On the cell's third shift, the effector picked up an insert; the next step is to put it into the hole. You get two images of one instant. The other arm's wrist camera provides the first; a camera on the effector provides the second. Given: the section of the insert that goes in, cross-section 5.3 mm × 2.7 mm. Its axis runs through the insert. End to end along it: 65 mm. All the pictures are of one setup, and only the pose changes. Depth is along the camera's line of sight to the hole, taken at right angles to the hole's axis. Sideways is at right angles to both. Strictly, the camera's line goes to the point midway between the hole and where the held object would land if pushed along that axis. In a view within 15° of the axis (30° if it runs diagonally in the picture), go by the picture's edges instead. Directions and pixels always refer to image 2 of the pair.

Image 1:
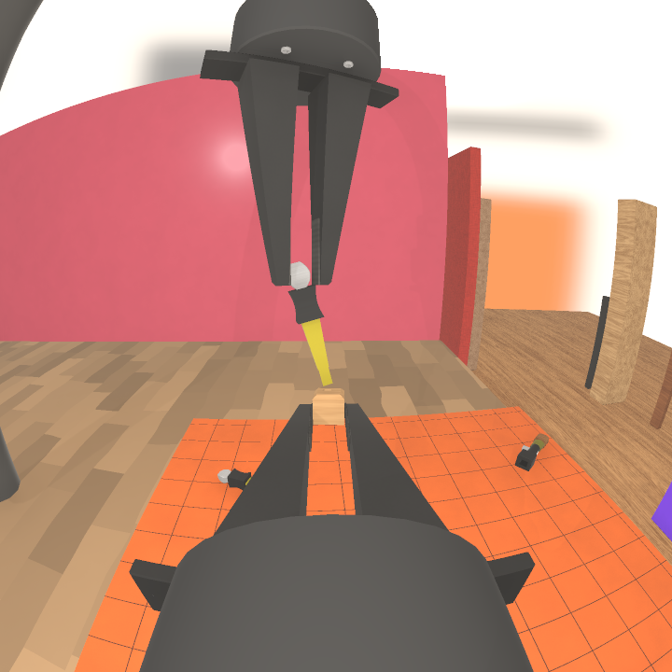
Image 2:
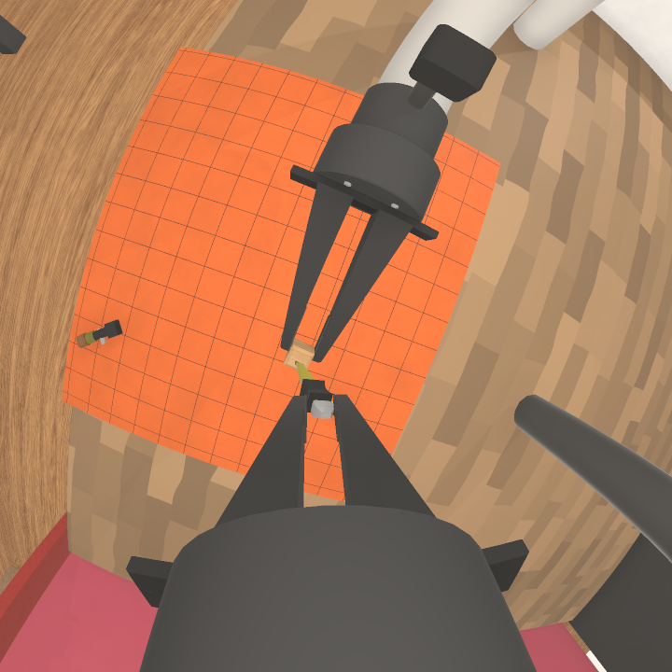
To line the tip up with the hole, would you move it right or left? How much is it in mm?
Left, 0.5 mm

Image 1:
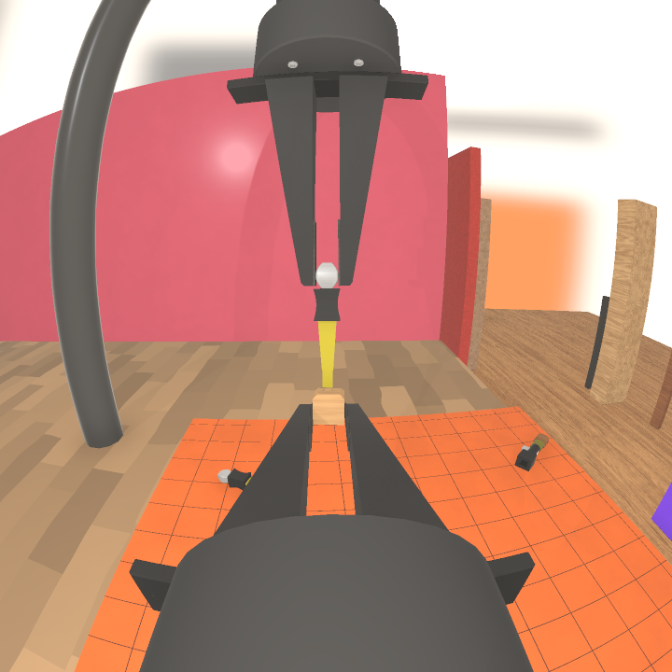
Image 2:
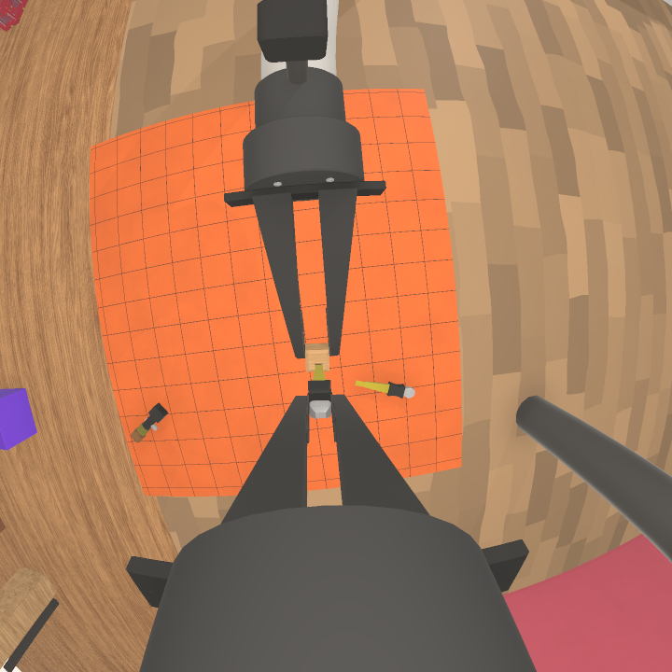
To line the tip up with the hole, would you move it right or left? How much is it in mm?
0.0 mm
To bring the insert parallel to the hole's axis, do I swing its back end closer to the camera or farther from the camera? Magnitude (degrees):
0.0 deg

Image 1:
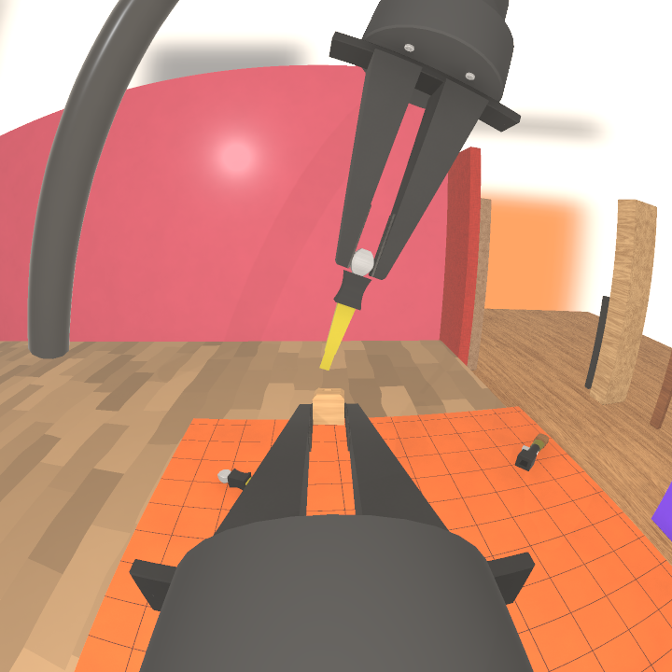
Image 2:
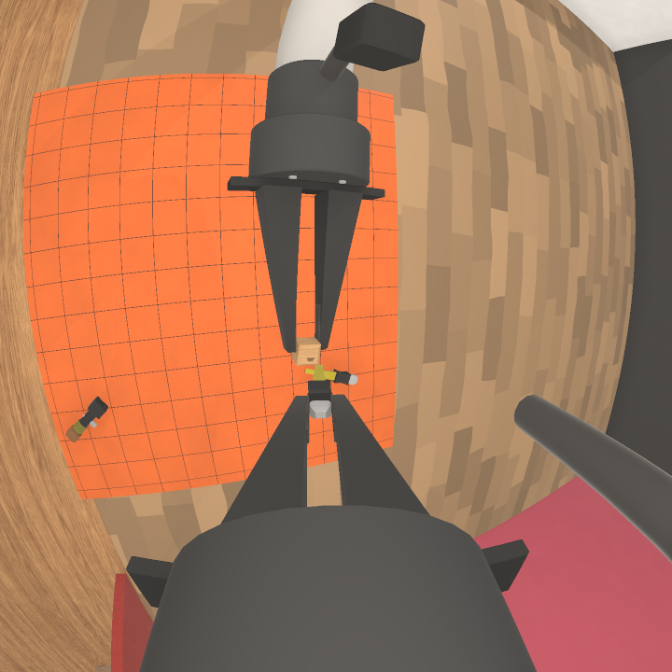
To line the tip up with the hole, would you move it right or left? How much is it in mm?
Left, 1.7 mm
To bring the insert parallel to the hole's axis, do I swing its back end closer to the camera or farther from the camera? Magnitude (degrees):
Farther, 14.9 deg
